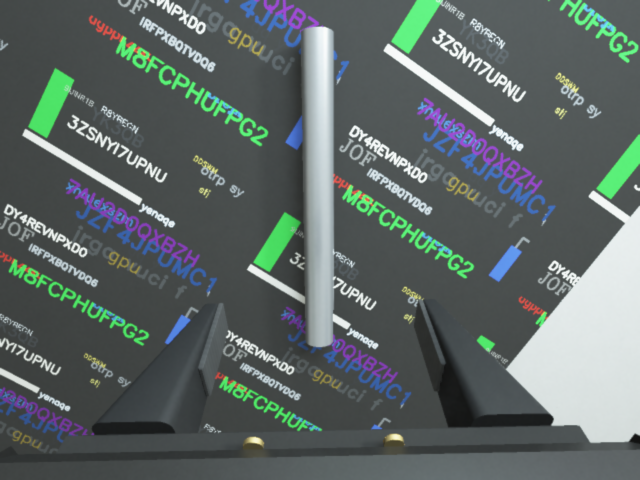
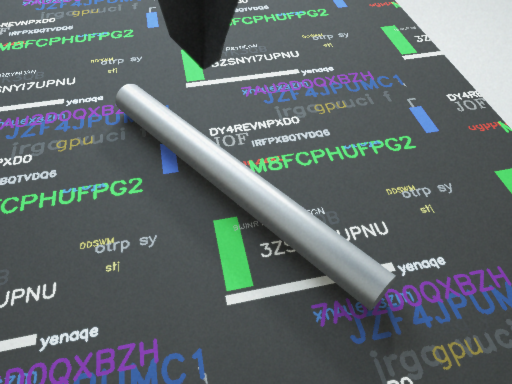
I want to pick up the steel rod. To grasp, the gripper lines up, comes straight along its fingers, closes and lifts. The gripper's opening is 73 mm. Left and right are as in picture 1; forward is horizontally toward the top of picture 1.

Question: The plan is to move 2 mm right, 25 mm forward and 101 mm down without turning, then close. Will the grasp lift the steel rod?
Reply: No.

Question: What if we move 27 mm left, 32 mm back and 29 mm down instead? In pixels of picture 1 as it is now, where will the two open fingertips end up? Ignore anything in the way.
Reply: (187, 354) and (340, 351)

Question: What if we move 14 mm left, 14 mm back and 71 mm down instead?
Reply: (233, 289) and (359, 286)

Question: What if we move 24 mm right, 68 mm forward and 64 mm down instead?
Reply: (294, 142) and (436, 139)

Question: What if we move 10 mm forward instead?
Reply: (224, 291) and (416, 288)
